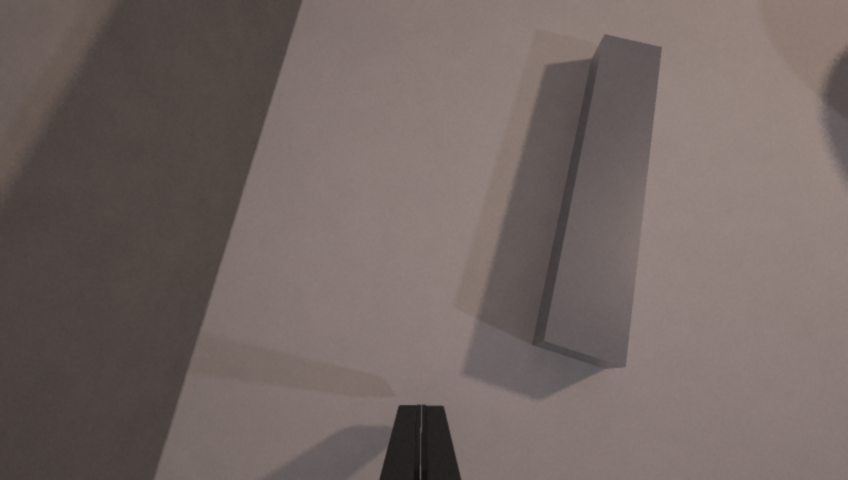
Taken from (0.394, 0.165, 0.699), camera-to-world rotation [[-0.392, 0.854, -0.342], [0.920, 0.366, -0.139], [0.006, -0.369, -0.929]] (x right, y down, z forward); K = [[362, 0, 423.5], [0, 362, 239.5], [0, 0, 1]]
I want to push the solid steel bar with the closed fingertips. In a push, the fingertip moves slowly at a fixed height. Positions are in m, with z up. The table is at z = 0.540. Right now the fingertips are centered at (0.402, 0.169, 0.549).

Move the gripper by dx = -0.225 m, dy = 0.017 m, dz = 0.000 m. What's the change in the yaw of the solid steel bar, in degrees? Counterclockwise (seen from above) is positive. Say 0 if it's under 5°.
0
